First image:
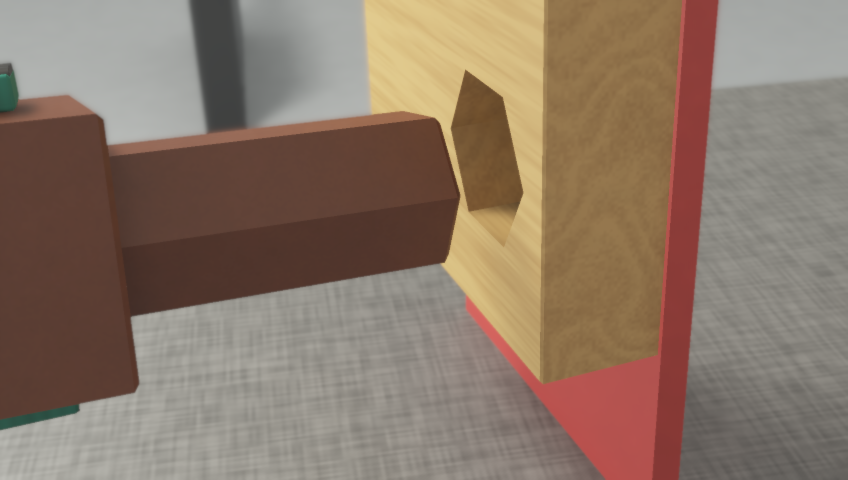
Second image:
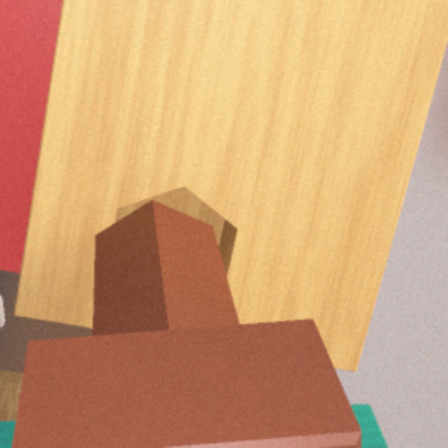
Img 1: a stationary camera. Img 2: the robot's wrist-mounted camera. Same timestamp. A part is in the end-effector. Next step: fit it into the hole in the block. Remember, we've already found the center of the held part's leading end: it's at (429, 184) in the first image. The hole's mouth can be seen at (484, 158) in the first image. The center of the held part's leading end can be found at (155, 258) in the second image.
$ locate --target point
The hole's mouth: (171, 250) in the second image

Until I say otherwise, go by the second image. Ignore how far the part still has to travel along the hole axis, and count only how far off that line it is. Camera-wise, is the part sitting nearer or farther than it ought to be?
nearer

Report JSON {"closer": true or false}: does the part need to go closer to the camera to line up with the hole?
{"closer": false}
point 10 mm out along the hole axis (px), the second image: (172, 270)

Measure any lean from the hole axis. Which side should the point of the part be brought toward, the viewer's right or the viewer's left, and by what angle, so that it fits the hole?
The viewer's right, 3°

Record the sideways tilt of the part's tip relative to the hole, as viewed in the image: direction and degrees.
Left, 3°

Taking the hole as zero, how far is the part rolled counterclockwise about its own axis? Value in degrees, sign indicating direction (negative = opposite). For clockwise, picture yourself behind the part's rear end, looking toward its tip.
14

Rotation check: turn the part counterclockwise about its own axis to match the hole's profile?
no
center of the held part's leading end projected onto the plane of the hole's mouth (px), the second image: (155, 239)
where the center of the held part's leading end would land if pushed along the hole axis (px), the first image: (480, 174)

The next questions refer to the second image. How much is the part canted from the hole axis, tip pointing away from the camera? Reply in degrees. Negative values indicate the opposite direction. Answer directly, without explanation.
-3

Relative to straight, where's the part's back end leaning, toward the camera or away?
It's leaning away from the camera.
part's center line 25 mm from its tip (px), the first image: (297, 203)

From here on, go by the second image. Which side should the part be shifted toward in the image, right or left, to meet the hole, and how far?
Right, 3.6 mm
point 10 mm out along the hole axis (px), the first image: (433, 167)
